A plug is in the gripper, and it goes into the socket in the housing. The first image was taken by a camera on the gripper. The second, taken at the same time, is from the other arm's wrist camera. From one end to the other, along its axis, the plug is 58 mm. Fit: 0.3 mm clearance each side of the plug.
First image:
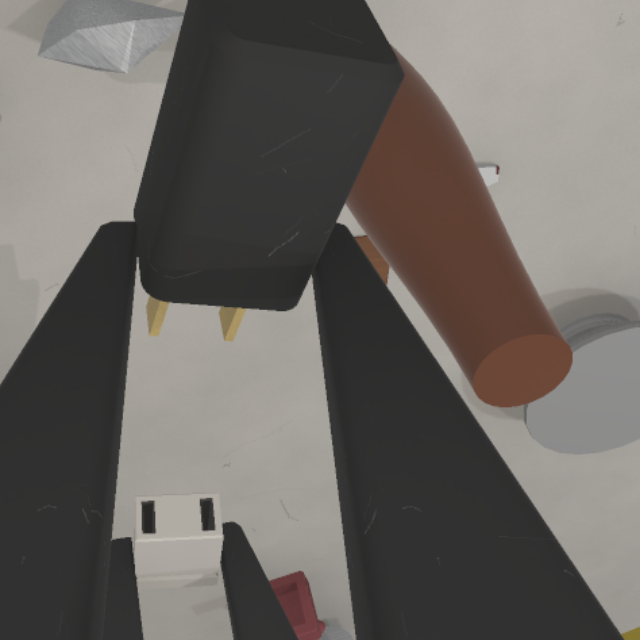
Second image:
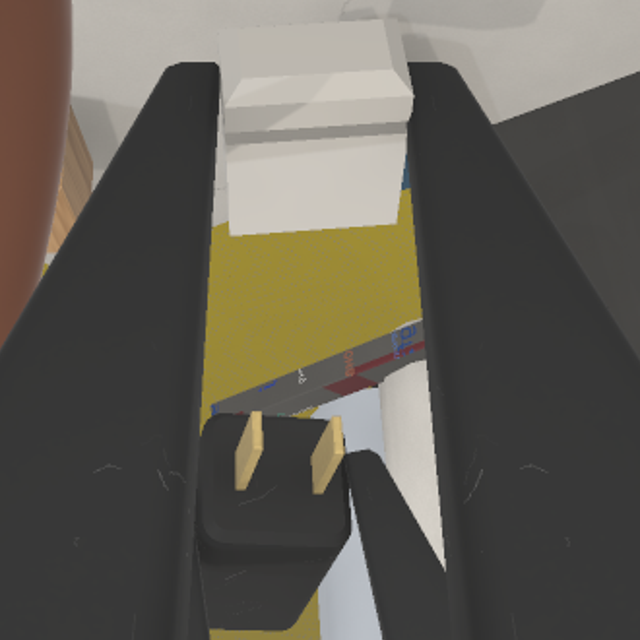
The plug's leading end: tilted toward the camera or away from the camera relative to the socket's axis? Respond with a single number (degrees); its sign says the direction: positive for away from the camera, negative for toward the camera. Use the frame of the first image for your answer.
-1

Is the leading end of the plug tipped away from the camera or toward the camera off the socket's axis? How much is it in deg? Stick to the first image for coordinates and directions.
toward, 1°

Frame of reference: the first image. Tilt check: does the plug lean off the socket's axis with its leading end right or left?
left

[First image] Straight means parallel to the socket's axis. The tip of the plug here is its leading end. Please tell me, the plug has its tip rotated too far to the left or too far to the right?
Too far to the left.

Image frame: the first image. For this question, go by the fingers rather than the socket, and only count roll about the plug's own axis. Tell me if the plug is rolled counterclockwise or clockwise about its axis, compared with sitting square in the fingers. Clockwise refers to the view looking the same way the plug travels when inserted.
counterclockwise
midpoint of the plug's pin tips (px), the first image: (188, 325)
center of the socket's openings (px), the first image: (178, 515)
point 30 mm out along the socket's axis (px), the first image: (182, 434)
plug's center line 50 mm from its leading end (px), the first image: (280, 67)
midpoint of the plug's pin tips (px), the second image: (298, 431)
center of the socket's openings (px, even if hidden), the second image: (308, 193)
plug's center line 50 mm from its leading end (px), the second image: (239, 555)
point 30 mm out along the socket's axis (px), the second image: (302, 328)
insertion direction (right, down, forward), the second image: [0.01, -0.64, -0.77]
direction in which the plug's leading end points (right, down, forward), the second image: [0.21, -0.64, -0.74]
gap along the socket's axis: 60.7 mm
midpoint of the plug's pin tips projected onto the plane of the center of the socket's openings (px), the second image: (308, 193)
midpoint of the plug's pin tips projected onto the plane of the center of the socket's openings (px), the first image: (178, 515)
